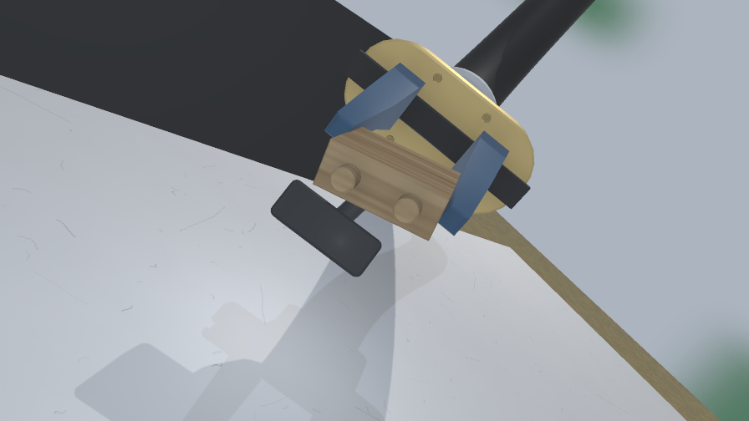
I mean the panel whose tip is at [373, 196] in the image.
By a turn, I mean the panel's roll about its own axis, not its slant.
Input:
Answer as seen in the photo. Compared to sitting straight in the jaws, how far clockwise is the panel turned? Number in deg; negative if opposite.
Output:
-14
